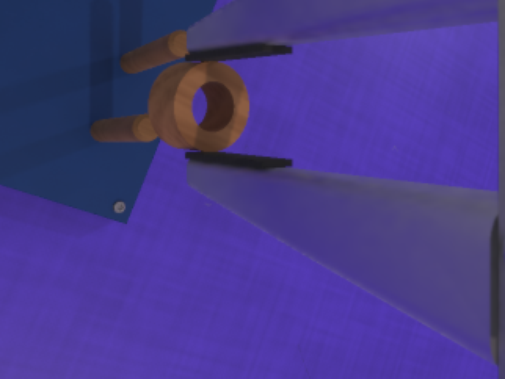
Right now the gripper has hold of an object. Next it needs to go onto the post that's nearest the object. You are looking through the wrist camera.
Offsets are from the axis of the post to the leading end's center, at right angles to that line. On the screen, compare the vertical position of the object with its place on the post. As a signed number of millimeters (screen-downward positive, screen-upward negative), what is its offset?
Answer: -5 mm

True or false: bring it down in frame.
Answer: True

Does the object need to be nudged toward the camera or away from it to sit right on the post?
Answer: Away from it

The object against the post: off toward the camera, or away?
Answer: toward the camera

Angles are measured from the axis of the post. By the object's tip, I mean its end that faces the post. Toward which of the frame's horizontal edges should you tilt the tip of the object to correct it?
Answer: Toward the bottom edge

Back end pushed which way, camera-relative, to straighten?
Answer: Toward the camera.

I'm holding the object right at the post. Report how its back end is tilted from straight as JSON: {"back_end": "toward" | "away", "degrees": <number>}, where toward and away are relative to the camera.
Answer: {"back_end": "away", "degrees": 15}
